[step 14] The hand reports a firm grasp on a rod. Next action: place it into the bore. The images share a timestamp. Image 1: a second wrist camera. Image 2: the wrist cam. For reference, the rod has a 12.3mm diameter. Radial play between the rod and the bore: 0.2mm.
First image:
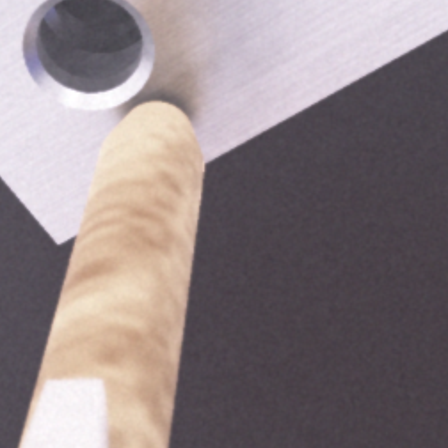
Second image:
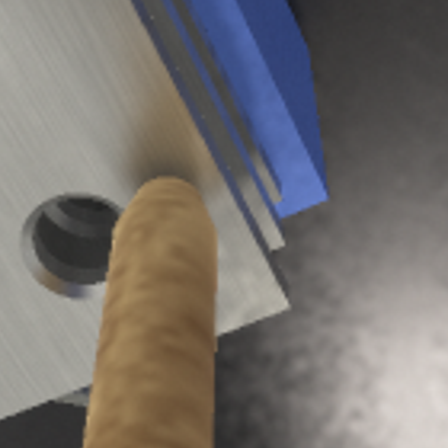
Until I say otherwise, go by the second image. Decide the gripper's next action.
Swing the rod's tail end 3° closer to the camera, pivoting on its tip. Shift the rod 10.0 mm left and 8.3 mm farther from the camera. Then slide it straight in.
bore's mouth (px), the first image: (88, 50)
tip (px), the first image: (157, 133)
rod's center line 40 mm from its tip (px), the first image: (117, 336)
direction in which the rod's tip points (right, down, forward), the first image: [0.10, -0.57, 0.81]
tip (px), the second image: (168, 207)
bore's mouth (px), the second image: (81, 248)
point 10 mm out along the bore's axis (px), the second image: (73, 291)
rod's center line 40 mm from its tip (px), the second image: (149, 429)
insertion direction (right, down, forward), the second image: [0.02, -0.60, 0.80]
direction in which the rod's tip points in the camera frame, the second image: [0.03, -0.64, 0.76]
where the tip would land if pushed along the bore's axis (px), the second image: (169, 201)
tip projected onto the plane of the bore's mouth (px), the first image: (158, 127)
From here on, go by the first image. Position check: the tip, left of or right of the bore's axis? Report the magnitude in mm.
right, 9.5 mm
